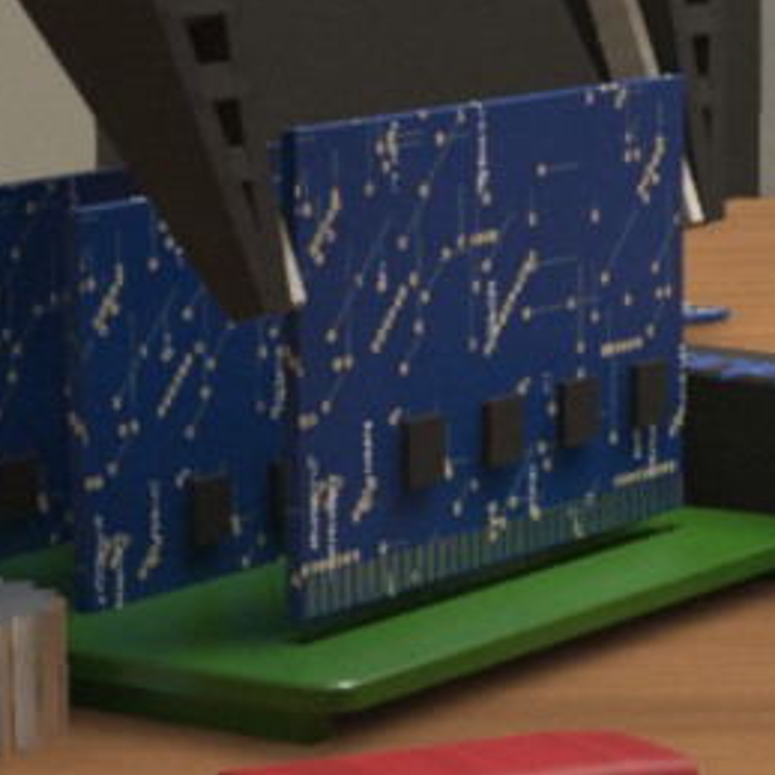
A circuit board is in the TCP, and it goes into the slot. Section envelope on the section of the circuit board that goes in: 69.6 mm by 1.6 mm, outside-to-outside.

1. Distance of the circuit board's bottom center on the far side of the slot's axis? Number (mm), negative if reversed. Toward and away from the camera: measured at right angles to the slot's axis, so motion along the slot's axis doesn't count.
0.0

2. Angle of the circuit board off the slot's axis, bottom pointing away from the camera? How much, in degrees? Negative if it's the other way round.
0
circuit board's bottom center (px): (497, 561)
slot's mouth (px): (497, 579)
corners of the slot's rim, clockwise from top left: (290, 640), (662, 524), (680, 526), (309, 642)
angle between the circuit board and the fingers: 18°
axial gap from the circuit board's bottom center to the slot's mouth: 1.9 mm
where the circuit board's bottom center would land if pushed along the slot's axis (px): (497, 579)
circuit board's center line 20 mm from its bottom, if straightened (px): (496, 358)
